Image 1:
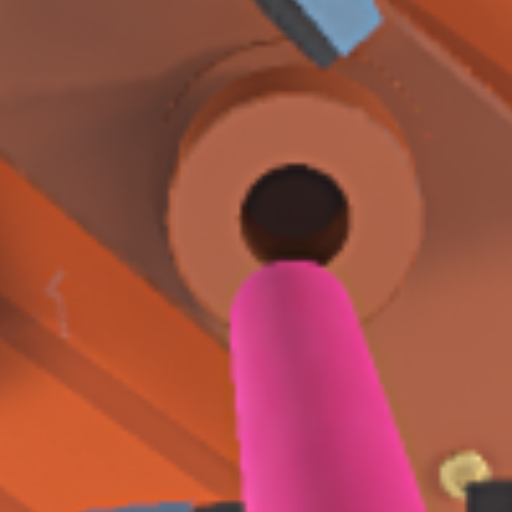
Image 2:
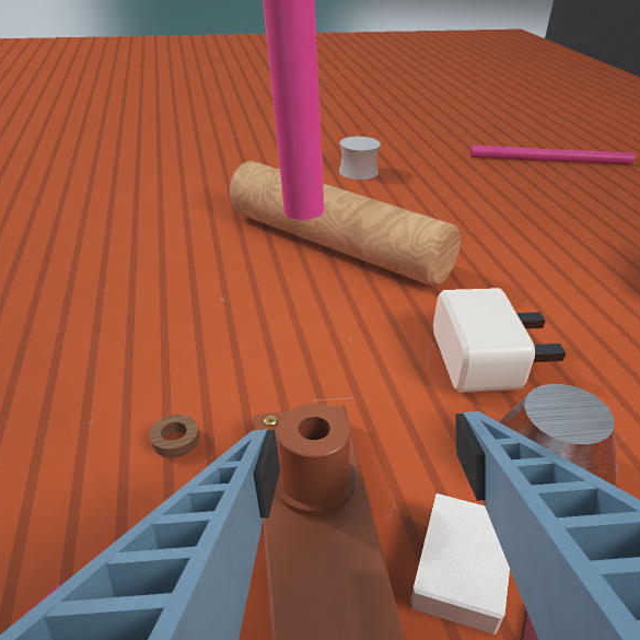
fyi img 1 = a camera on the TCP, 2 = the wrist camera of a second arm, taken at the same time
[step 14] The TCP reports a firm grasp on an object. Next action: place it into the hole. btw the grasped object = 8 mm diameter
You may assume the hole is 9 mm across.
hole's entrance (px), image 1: (295,219)
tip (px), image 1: (291,322)
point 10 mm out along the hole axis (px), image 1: (295,237)
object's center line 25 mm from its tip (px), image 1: (303,374)
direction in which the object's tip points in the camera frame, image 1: [-0.01, -0.11, 0.99]
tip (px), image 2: (304,210)
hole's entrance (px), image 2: (314,428)
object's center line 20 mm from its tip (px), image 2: (296,100)
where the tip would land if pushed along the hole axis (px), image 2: (309,434)
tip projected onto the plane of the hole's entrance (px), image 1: (288,187)
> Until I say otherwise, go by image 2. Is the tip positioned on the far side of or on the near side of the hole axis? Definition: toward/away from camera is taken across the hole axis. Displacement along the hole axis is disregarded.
near side
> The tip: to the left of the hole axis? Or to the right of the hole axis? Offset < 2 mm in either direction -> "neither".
neither
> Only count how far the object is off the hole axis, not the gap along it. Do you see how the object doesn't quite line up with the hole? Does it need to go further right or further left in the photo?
It needs to go further right.
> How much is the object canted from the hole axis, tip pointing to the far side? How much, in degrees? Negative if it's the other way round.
1
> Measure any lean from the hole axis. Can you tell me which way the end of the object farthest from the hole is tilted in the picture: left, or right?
Left
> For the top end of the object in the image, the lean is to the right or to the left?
left
